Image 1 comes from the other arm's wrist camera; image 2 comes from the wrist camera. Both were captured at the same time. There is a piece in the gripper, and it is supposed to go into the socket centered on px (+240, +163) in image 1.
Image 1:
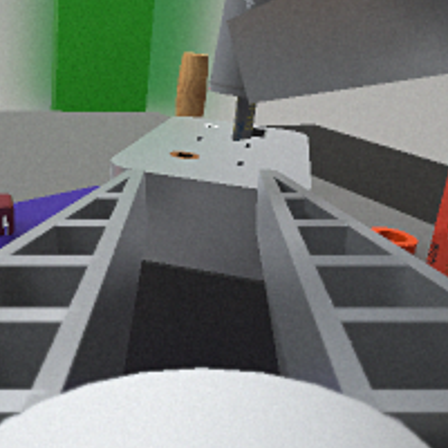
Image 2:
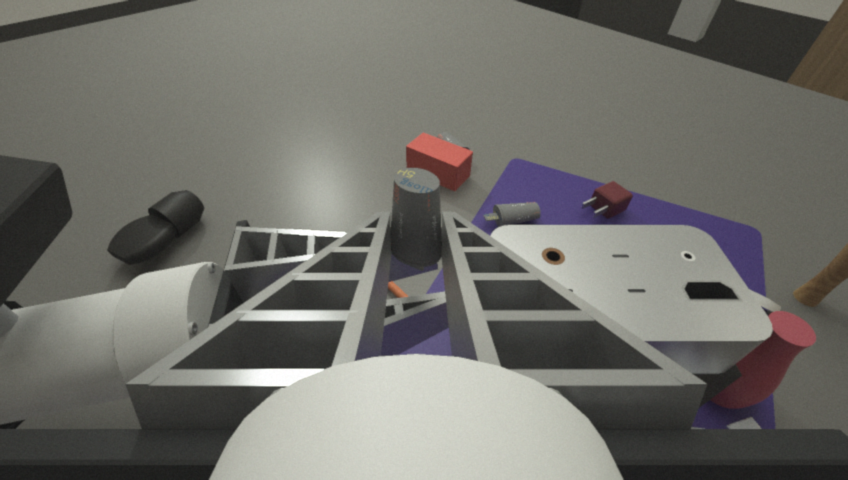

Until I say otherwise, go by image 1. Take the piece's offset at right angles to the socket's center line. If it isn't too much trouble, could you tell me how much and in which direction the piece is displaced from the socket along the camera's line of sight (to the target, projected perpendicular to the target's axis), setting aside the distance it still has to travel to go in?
69.0 mm toward the camera

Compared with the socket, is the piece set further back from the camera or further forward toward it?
Further forward

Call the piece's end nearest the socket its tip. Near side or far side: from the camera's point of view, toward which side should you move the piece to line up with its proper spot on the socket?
Far side
